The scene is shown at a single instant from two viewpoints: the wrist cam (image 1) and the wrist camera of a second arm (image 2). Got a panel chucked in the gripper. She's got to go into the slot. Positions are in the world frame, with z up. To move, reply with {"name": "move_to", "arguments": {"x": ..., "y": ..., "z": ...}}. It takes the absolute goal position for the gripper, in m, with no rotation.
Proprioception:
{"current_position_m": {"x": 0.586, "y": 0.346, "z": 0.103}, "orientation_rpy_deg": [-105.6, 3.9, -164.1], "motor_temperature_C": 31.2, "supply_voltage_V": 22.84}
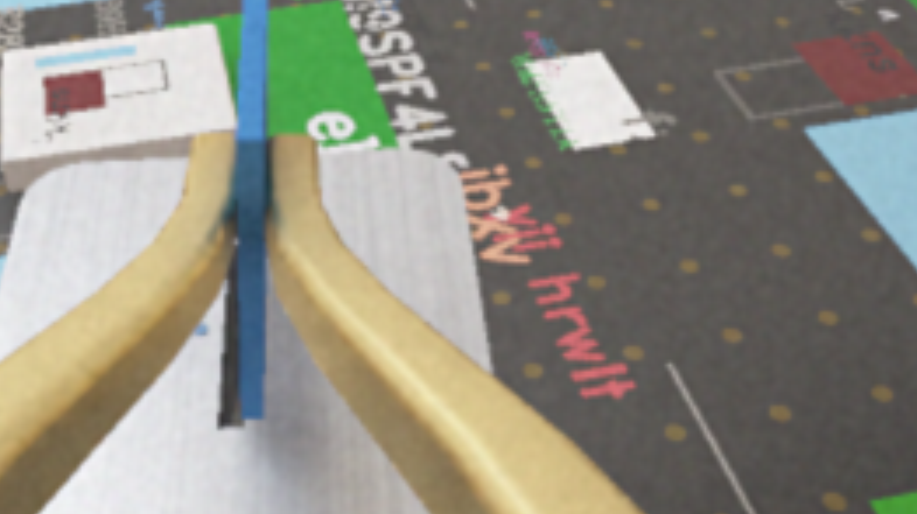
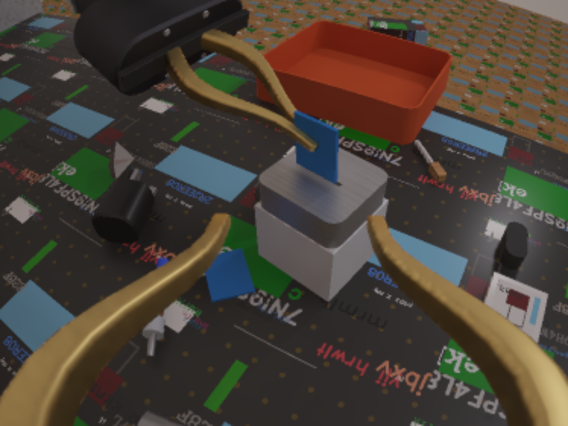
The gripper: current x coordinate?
0.586
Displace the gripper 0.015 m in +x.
{"name": "move_to", "arguments": {"x": 0.601, "y": 0.346, "z": 0.103}}
